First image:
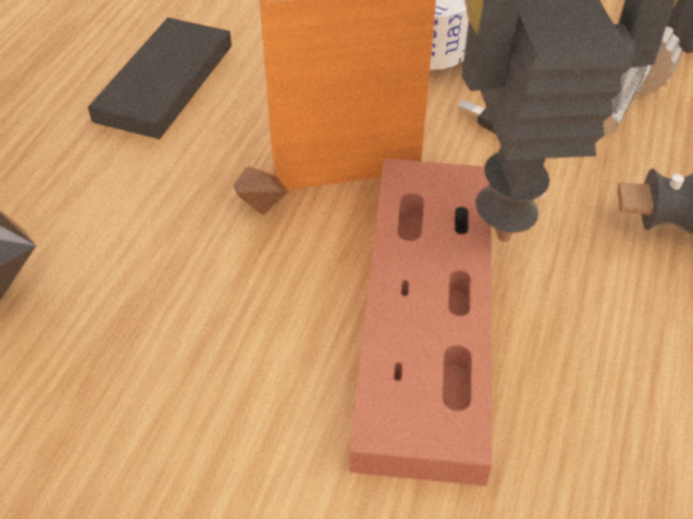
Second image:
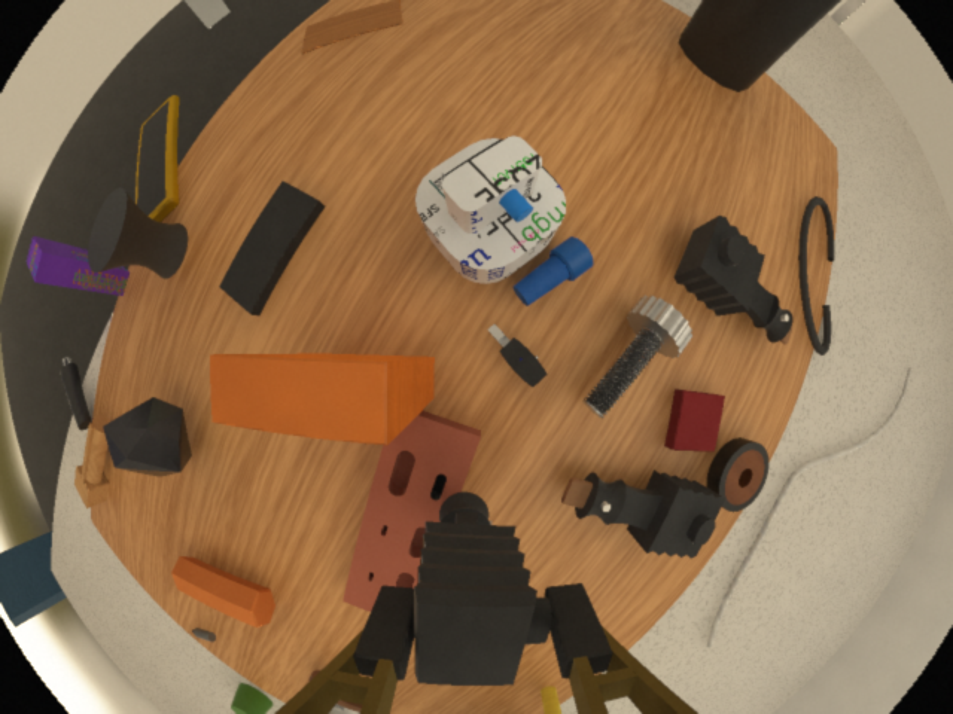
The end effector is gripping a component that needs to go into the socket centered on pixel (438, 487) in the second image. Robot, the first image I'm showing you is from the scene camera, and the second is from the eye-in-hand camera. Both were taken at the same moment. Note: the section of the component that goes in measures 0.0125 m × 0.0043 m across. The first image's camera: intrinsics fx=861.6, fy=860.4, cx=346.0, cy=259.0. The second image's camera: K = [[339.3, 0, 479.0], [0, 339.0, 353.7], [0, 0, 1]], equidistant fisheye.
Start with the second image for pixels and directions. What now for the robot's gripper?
Swing the component's tail end 4° to the left, pivoting on its tip. Twist it 14° clockwise, as seen from its tail end. Move the component 12 mm to the left and 5 mm nearer to the camera. Then push it straight in.
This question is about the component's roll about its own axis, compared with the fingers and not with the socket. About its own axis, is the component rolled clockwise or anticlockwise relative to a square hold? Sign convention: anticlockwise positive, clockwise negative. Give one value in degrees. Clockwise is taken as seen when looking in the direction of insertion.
-6
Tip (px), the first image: [500, 228]
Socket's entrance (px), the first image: [461, 220]
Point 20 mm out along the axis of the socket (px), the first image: [468, 175]
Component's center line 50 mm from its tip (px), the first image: [537, 105]
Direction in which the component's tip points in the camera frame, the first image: [-0.07, 0.66, 0.75]
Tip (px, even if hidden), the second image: [463, 505]
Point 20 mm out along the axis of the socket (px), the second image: [432, 507]
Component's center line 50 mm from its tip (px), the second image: [466, 579]
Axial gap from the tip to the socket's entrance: 1 mm
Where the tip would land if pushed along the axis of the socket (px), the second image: [463, 503]
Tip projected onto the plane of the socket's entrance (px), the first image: [500, 231]
